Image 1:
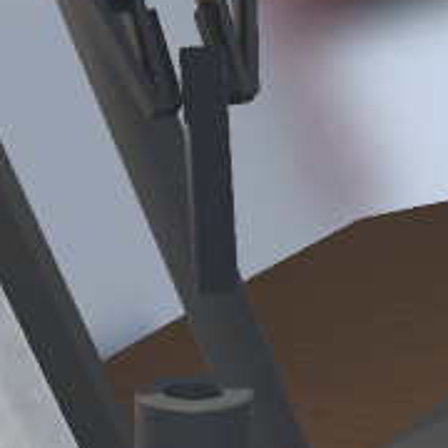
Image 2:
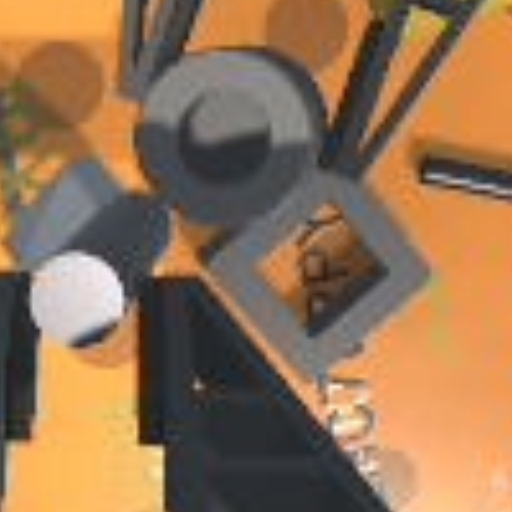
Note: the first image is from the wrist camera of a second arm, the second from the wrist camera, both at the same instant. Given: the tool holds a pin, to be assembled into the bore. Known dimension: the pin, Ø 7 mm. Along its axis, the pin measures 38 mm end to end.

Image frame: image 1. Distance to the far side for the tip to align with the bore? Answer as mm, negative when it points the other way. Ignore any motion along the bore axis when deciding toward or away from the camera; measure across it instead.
-9.2
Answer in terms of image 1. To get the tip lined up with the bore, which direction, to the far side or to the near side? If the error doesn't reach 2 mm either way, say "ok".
Near side
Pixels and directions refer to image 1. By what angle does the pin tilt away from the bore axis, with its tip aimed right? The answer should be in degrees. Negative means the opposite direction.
4
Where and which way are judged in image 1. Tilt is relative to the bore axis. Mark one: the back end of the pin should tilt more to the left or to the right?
right
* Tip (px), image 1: [216, 289]
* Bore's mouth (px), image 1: [194, 390]
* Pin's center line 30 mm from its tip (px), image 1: [204, 100]
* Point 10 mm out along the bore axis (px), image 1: [194, 326]
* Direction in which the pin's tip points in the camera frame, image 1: [0.06, 0.94, 0.34]
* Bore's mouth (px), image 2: [222, 138]
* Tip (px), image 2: [135, 227]
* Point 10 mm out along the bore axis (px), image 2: [209, 144]
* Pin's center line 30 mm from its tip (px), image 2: [91, 281]
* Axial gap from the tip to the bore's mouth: 14.0 mm
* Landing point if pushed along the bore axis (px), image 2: [158, 212]
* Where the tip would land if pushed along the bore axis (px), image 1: [216, 375]
